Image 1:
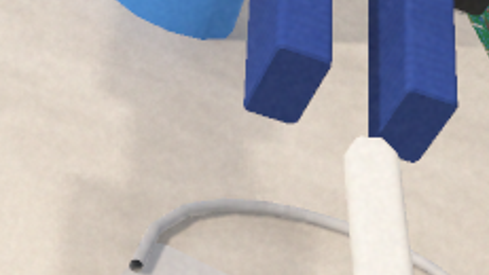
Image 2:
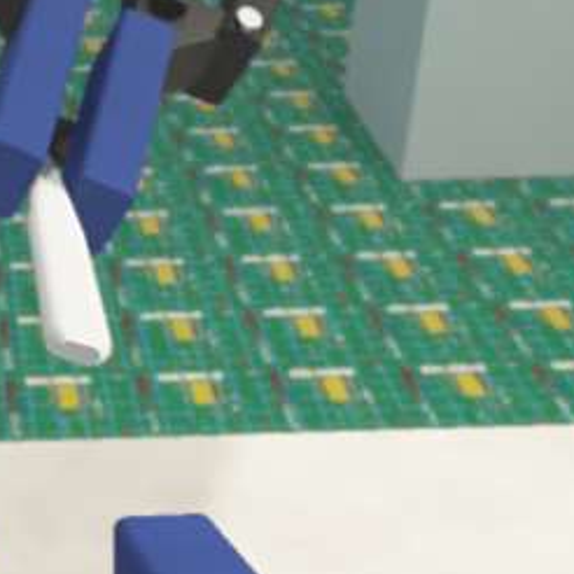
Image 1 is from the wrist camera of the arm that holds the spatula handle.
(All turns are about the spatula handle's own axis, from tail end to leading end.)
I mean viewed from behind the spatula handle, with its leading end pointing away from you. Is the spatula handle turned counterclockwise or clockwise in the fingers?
Clockwise
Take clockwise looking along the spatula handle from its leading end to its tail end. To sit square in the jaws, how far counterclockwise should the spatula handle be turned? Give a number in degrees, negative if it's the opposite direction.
-6
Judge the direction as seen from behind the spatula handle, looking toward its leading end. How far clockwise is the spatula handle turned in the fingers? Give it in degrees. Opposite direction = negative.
+6
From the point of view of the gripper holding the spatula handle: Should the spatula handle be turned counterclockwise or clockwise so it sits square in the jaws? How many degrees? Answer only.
Counterclockwise, 6°
